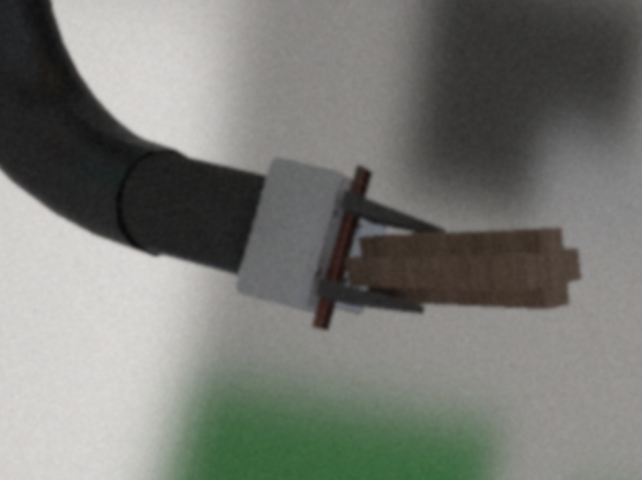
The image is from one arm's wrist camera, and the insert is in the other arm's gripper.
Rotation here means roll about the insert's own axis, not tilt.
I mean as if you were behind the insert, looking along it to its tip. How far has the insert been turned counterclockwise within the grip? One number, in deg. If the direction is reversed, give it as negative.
-24
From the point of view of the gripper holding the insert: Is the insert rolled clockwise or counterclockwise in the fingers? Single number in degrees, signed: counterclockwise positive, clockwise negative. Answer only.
-24
